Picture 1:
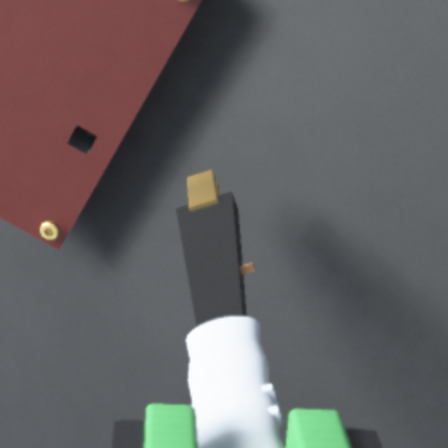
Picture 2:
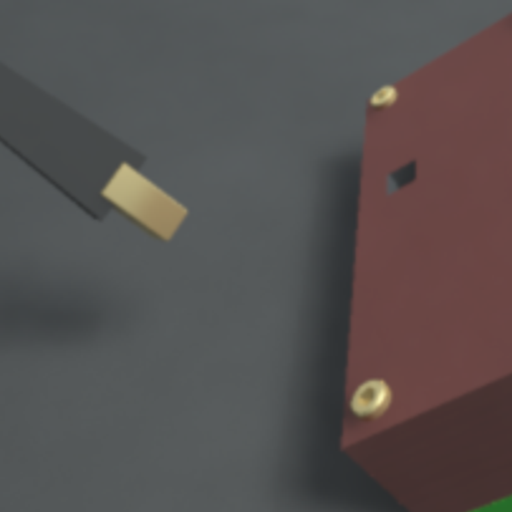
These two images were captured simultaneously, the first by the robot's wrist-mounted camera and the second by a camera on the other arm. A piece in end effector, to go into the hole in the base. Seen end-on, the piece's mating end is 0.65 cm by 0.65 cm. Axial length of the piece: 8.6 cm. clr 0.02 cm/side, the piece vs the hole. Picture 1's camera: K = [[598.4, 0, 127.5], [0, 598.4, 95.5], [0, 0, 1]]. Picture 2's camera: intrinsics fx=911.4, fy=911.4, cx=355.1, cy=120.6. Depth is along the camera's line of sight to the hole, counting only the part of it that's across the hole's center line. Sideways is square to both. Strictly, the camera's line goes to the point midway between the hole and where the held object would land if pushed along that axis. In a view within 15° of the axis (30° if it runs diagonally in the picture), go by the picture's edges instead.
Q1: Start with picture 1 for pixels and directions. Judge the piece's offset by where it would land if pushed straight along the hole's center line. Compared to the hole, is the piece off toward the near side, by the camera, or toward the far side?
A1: Toward the near side, 13.8 mm.
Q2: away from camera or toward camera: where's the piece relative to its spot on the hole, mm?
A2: toward camera, 13.8 mm
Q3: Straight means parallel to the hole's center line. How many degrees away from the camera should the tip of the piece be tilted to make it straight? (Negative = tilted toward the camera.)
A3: -2°
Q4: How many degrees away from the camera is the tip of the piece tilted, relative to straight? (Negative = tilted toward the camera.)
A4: 2°
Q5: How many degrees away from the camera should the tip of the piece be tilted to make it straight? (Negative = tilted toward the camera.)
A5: -2°
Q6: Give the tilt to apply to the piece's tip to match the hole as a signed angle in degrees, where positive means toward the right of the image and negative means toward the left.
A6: +6°
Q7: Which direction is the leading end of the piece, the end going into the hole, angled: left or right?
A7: left
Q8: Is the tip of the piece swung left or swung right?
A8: It's swung left.
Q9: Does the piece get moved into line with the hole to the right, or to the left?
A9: left
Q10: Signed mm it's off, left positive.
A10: -33.7 mm
